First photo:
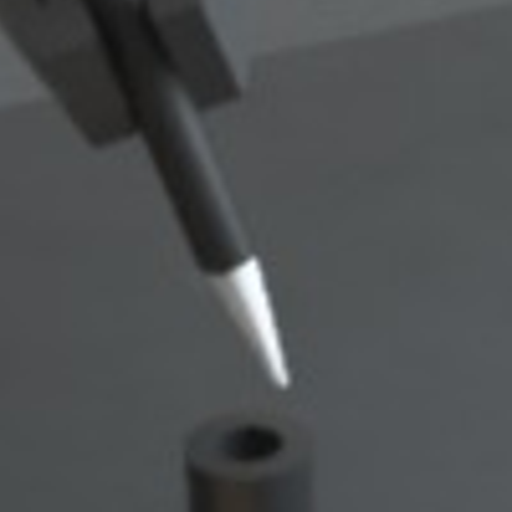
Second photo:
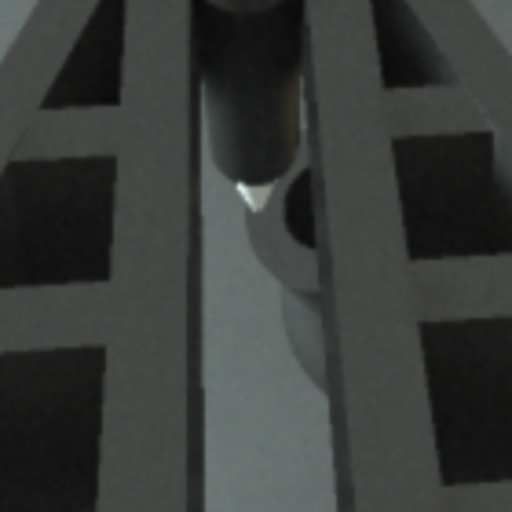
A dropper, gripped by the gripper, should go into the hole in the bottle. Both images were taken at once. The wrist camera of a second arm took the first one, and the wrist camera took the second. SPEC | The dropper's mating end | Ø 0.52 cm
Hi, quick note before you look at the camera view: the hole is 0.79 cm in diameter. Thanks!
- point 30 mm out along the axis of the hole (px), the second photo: [198, 60]
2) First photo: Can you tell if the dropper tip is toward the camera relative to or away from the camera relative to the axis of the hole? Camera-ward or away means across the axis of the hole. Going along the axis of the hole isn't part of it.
away
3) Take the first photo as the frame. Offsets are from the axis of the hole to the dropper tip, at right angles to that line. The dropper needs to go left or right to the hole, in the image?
Left
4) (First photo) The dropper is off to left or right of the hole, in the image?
Right
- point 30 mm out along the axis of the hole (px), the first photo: [236, 198]
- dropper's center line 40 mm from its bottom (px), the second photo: [249, 22]
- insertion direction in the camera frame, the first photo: [-0.03, 0.86, 0.50]
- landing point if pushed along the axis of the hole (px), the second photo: [282, 230]
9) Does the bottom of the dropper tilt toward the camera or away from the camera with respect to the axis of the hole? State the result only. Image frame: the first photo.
toward
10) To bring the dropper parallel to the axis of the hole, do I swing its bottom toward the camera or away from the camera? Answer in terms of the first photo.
away
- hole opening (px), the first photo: [249, 443]
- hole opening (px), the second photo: [326, 204]
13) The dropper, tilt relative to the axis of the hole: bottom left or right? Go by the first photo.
right
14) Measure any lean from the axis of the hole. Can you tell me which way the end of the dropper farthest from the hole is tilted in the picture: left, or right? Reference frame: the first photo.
Left
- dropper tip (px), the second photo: [257, 204]
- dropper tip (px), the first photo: [281, 384]
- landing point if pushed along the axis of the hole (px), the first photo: [283, 434]
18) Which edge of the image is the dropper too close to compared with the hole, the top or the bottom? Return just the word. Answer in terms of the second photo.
bottom
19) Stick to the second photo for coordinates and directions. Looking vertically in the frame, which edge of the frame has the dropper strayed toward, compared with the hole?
The bottom edge
